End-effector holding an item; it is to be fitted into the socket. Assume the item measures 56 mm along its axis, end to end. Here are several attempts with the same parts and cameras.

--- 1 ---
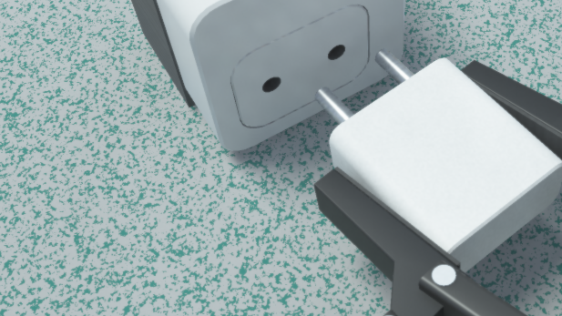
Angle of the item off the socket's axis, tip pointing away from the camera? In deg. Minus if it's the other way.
0
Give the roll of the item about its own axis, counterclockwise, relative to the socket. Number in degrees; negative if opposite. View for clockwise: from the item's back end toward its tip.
2
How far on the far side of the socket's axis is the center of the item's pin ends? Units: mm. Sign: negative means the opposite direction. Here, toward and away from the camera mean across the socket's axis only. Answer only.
3.1
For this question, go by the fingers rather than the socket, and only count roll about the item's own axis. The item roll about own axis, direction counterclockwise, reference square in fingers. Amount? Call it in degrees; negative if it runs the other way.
4
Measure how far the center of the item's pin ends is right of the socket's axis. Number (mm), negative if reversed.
8.6
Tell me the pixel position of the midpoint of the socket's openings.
[304, 68]
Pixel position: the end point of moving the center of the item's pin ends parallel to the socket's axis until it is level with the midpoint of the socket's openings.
[335, 53]
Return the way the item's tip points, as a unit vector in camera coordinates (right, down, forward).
[-0.62, -0.60, 0.50]

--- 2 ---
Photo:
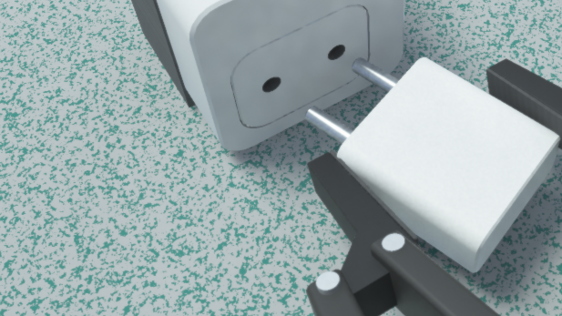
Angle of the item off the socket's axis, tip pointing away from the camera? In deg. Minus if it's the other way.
-7
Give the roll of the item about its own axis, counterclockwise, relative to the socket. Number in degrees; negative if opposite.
1
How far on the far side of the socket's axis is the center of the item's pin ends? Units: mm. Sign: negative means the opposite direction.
6.1
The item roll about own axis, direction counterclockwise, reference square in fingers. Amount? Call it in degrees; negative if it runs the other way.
3
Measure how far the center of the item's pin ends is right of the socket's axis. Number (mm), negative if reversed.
2.9
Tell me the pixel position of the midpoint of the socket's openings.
[304, 68]
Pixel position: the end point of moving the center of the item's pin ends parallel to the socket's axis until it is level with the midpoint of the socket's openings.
[321, 72]
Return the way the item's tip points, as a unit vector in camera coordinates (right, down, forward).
[-0.80, -0.49, 0.36]

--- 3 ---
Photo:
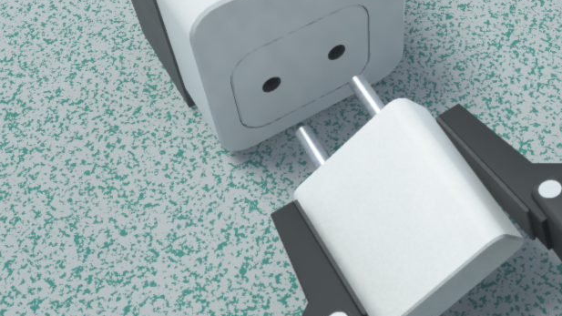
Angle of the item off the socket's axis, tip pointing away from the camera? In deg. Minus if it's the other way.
-1
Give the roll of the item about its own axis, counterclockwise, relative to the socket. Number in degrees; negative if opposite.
35
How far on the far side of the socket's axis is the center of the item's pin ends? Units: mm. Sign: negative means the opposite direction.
2.1
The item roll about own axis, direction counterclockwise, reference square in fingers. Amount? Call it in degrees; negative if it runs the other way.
27
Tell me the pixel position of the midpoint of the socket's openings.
[304, 68]
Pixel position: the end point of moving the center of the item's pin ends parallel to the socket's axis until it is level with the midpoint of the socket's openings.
[305, 73]
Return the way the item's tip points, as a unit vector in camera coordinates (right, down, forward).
[-0.51, -0.70, 0.50]

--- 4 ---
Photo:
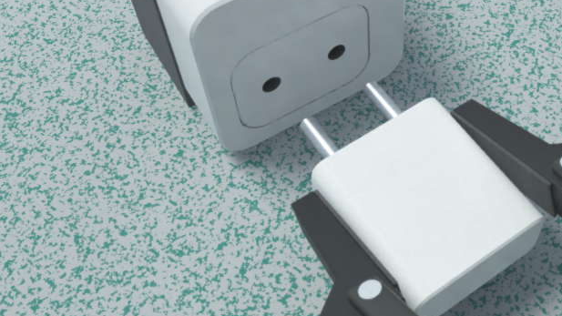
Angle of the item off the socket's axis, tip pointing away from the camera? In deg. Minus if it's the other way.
-2
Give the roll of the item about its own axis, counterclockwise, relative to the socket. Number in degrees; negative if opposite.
-1
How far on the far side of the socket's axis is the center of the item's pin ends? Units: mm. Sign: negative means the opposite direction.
4.4
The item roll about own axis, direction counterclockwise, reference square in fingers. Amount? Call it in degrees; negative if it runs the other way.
-3
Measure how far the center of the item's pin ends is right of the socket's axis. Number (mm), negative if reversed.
1.4
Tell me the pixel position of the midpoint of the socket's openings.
[304, 68]
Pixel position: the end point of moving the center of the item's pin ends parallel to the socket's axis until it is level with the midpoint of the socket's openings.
[314, 72]
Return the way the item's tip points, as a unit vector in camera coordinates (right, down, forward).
[-0.58, -0.66, 0.47]

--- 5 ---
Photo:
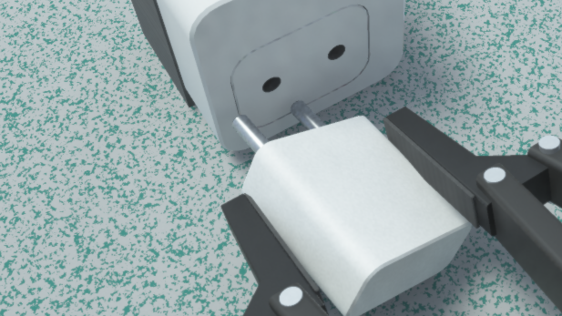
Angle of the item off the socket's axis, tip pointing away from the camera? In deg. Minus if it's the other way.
-2
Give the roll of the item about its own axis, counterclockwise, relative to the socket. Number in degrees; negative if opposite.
-29
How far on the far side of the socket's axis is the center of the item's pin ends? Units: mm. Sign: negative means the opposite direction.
3.4
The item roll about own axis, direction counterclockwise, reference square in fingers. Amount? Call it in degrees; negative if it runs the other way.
-29
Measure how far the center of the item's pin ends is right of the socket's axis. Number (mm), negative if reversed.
-14.1
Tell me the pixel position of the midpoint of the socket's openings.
[304, 68]
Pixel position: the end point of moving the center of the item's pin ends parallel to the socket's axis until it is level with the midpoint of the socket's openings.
[263, 106]
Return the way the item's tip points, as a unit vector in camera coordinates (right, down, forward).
[-0.64, -0.61, 0.46]

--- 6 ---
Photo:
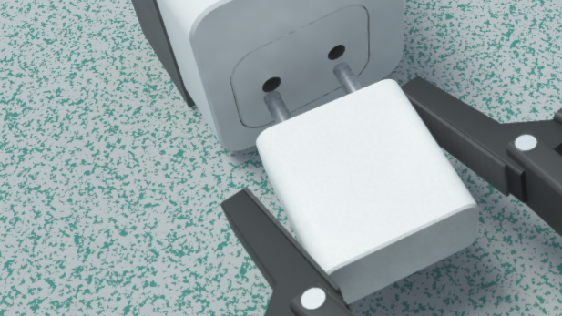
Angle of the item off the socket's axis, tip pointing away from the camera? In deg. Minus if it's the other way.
7
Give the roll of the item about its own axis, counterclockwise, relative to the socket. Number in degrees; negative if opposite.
2
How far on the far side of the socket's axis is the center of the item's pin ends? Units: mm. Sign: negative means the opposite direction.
0.7
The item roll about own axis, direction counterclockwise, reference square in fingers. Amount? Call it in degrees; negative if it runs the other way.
1
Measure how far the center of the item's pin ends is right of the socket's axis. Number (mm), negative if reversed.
-1.7
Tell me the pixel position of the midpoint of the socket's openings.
[304, 68]
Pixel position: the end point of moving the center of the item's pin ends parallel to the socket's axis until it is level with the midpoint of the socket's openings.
[300, 73]
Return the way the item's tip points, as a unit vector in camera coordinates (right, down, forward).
[-0.43, -0.67, 0.61]

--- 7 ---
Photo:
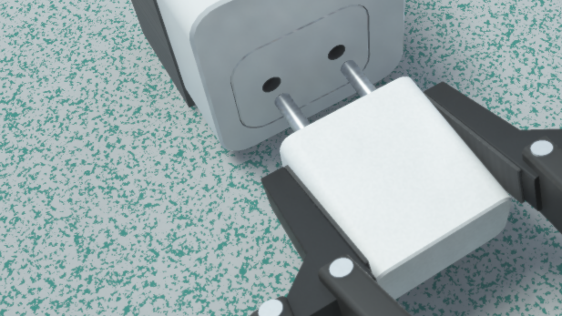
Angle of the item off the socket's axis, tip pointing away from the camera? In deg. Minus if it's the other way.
0
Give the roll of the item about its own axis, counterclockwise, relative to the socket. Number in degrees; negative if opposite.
0
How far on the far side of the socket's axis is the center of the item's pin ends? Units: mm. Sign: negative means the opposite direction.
0.0
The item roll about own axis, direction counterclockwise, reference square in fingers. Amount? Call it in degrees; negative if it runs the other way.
0
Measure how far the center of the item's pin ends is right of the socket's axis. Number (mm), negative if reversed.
0.0
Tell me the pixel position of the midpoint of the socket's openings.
[304, 68]
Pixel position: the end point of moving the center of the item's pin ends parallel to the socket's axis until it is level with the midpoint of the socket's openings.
[304, 68]
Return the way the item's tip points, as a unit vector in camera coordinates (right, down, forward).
[-0.54, -0.67, 0.51]

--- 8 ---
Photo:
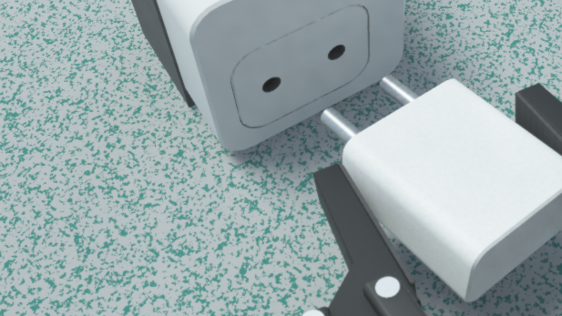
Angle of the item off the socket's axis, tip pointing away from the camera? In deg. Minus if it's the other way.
3
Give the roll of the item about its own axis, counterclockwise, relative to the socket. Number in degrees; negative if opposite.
-9
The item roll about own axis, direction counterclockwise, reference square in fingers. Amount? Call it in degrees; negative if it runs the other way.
-8
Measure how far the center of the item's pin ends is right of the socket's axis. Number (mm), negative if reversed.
5.9
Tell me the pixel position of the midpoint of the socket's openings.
[304, 68]
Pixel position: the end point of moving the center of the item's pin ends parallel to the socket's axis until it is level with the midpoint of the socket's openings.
[325, 57]
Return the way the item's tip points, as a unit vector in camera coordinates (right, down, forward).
[-0.67, -0.52, 0.53]
